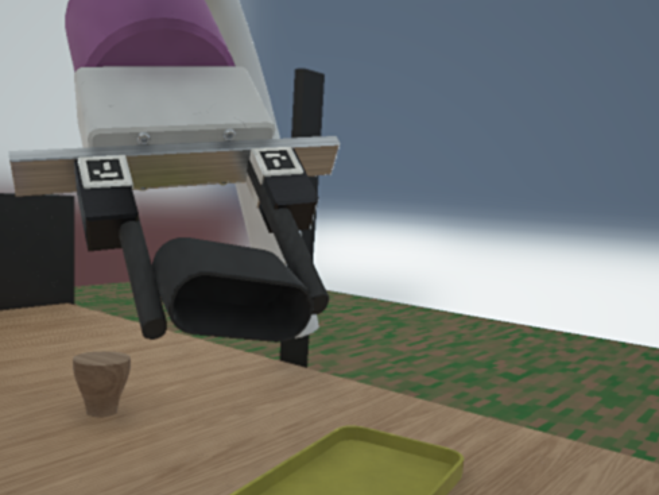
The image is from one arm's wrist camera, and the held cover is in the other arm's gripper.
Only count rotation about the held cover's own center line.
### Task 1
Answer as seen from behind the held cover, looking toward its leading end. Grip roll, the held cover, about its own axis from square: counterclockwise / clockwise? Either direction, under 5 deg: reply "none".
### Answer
counterclockwise

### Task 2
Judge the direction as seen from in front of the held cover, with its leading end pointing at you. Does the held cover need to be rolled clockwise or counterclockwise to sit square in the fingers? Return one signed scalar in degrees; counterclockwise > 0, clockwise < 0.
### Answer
15.3
